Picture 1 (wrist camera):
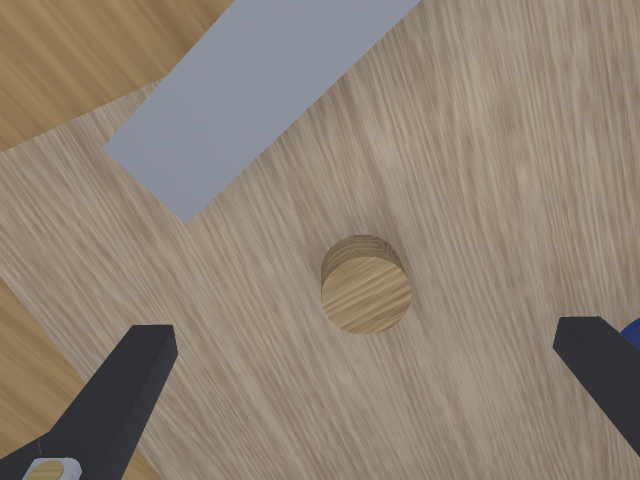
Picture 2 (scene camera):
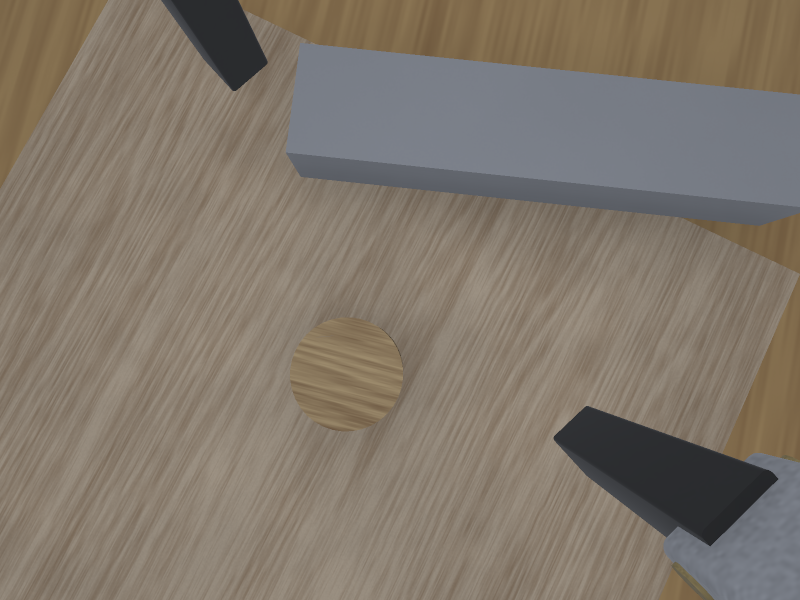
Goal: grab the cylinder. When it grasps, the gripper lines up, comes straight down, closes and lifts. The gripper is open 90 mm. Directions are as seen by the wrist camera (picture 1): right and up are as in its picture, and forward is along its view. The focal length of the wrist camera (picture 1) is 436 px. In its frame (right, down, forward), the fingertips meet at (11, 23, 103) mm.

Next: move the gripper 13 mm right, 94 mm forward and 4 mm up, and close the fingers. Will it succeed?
Yes.
